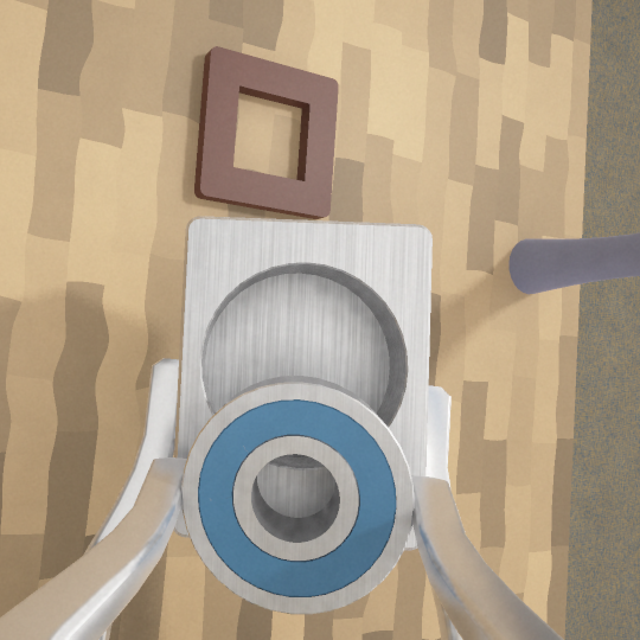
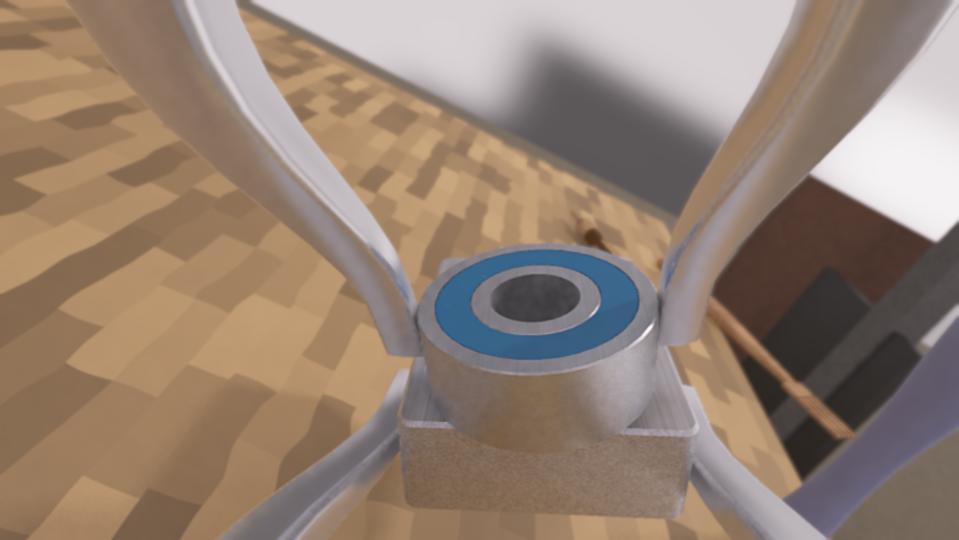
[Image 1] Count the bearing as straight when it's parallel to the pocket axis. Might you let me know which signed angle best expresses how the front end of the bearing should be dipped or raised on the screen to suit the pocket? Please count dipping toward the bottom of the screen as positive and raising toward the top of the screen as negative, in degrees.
+2.8°
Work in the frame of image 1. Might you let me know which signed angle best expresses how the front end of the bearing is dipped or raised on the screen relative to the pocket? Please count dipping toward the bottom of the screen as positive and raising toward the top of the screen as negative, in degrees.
-2.8°
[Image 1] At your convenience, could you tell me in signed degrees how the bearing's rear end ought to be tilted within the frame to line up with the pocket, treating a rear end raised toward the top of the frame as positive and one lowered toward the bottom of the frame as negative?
+2.8°
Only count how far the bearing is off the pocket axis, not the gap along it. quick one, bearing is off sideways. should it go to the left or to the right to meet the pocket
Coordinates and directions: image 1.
to the right
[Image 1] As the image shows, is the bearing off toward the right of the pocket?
No
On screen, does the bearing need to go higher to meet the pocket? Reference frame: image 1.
Yes
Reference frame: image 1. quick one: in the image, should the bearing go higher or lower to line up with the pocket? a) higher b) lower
a
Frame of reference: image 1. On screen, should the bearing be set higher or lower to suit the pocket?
higher
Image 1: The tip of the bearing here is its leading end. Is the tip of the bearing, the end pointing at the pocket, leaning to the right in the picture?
Yes
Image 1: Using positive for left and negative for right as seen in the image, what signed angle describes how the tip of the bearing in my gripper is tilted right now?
-5.3°
